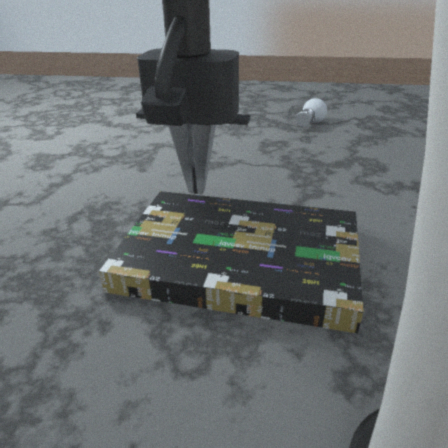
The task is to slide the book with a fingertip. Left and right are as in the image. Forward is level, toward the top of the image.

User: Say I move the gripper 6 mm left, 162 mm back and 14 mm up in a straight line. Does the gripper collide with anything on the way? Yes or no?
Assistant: Yes
